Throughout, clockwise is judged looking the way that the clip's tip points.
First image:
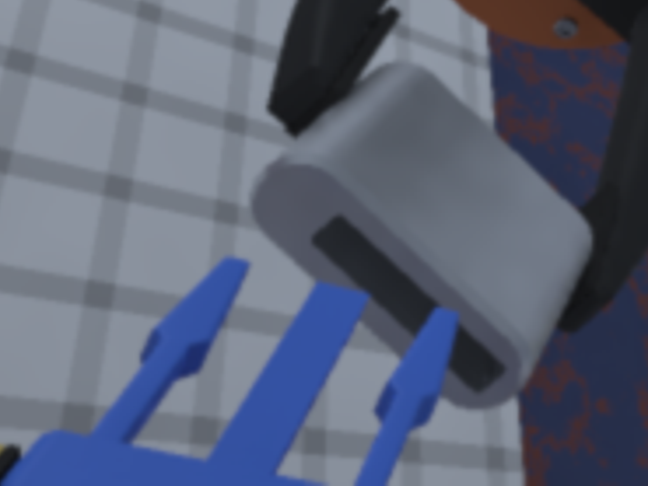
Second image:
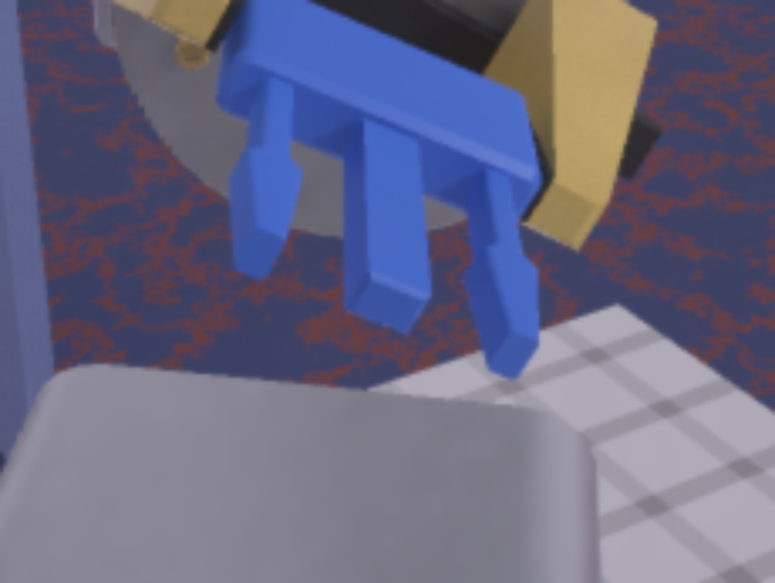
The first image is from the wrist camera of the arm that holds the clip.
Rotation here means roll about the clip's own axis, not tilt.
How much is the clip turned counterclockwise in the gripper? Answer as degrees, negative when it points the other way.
-3
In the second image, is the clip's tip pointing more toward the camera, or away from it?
toward
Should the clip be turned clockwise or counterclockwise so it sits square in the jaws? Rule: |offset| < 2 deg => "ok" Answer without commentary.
counterclockwise
